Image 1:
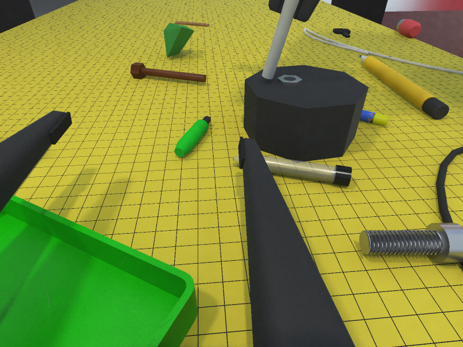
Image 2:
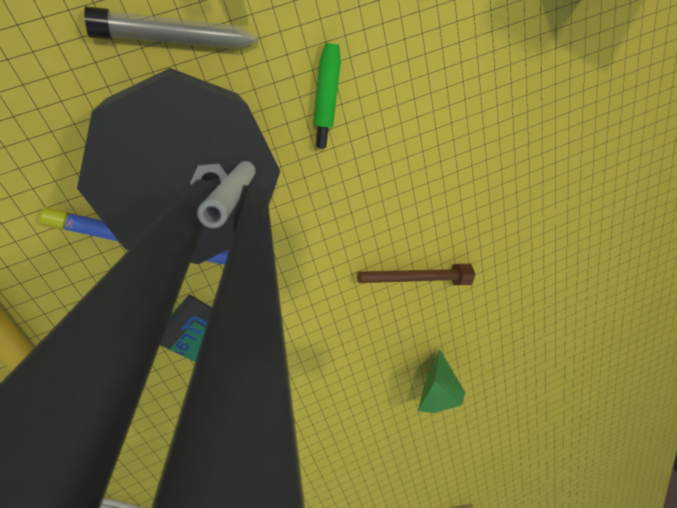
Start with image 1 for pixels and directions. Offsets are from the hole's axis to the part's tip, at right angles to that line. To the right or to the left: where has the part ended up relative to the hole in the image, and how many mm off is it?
To the left, 14 mm
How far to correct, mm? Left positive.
-14 mm
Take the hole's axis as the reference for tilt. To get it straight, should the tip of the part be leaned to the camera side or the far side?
Lean it 7° to the camera side.
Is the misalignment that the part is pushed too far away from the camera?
No
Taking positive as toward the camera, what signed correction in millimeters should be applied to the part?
-4 mm
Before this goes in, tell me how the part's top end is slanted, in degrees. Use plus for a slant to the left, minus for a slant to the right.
-13°
